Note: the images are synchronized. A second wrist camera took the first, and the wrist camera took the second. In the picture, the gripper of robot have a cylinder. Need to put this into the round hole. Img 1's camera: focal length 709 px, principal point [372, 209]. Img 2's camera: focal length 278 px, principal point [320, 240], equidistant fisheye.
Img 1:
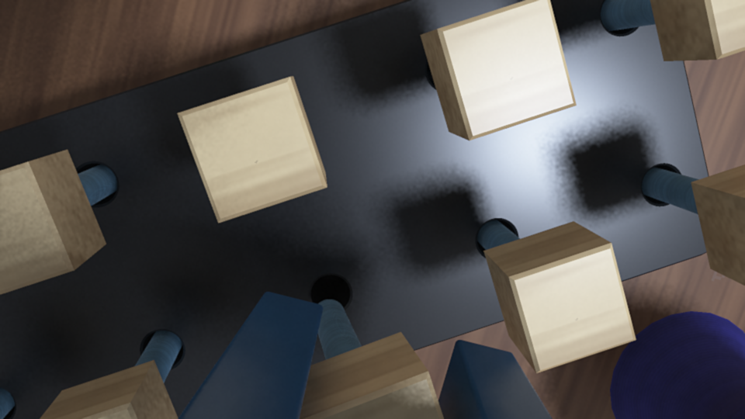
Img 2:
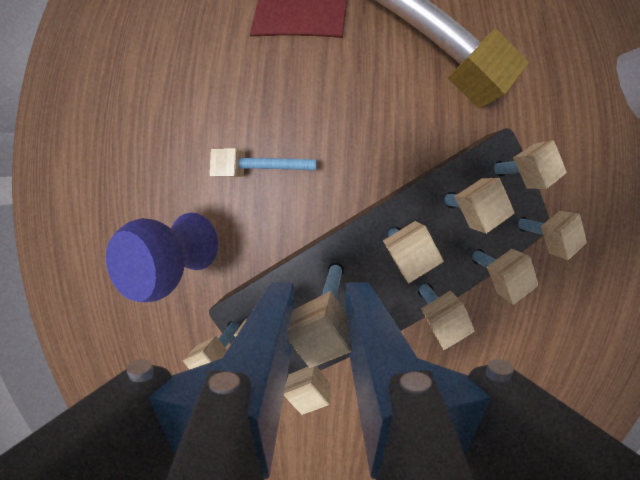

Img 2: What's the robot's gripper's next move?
Tilt the cylinder's rear end 3 deg right and 5 deg toward the camera, pivoting on its tip. Shift the cylinder 1.7 mm away from the camera. Then guide it straight in.
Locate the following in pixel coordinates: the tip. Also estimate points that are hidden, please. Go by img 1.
[328, 314]
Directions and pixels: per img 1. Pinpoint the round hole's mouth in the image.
[330, 294]
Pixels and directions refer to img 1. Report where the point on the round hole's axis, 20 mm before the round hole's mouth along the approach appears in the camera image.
[333, 334]
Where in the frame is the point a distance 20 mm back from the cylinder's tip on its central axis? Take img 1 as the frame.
[343, 351]
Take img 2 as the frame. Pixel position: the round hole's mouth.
[336, 270]
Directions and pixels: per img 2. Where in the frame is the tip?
[335, 270]
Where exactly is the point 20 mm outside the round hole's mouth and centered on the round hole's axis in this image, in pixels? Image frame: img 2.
[334, 285]
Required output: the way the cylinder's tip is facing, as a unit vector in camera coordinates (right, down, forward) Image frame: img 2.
[0.14, -0.26, 0.95]
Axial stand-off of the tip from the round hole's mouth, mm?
6.1 mm
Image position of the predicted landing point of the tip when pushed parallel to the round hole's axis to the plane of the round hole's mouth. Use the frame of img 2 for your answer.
[336, 267]
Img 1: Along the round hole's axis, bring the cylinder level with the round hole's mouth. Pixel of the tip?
[328, 303]
